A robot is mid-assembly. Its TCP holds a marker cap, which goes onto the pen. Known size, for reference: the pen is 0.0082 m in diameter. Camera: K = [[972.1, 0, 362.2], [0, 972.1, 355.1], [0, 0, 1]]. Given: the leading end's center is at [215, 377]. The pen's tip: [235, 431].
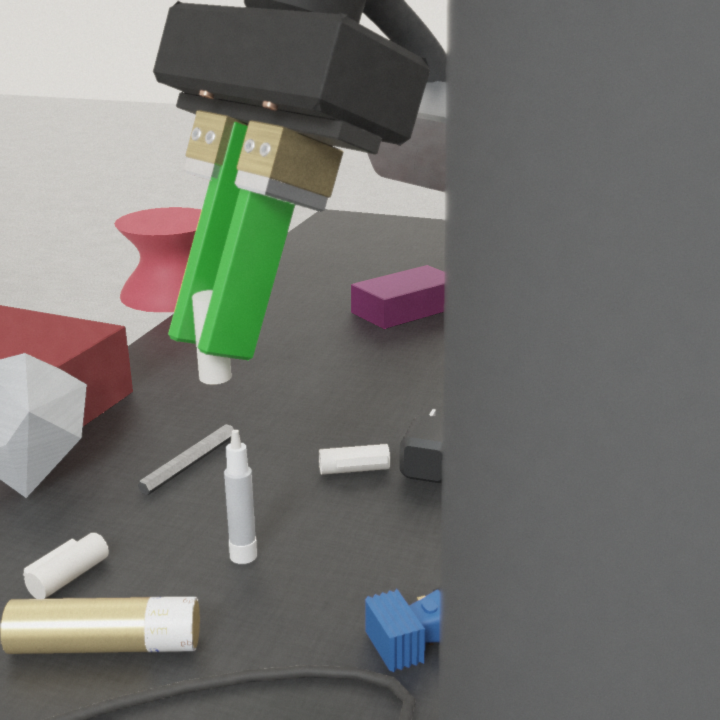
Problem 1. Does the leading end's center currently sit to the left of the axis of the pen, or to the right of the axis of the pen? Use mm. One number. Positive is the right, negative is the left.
-6
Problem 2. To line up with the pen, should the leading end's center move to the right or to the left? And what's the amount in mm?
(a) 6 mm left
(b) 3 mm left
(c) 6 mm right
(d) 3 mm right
c
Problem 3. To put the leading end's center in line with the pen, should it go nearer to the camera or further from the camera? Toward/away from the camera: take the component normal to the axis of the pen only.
Further
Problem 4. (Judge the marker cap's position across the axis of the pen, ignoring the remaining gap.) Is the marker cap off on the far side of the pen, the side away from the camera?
No
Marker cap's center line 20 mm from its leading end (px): [211, 326]
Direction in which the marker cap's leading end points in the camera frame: [0.01, 0.91, 0.40]
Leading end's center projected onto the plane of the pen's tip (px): [220, 438]
